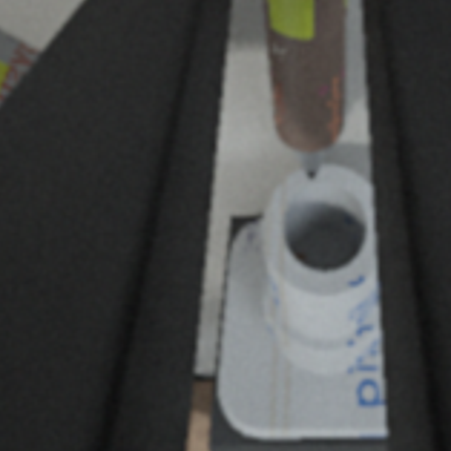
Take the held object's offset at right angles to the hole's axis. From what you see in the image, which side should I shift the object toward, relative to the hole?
The right
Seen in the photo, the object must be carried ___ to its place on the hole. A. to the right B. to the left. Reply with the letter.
A
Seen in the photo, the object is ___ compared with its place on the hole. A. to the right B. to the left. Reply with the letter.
B
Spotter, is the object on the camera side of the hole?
No
